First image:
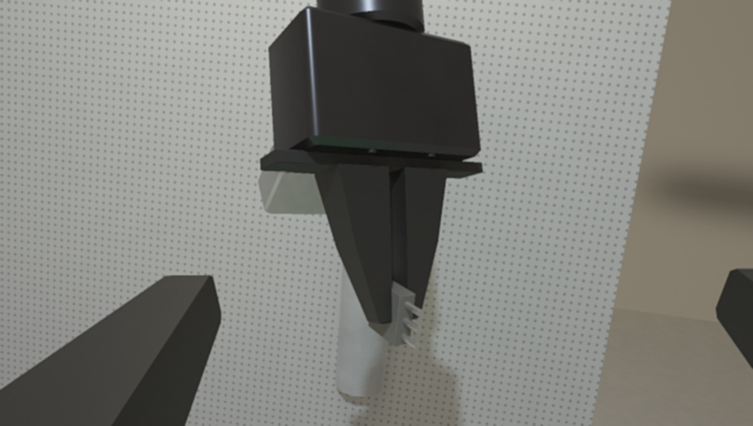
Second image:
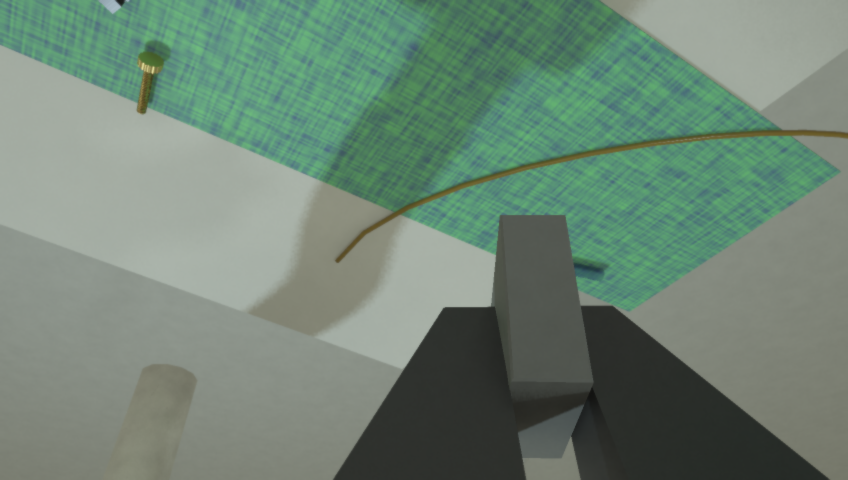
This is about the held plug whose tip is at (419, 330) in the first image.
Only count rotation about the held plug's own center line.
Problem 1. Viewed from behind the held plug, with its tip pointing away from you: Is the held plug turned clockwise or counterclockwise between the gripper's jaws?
clockwise
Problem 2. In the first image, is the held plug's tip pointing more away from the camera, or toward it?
toward
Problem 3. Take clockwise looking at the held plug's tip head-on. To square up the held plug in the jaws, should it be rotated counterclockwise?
no
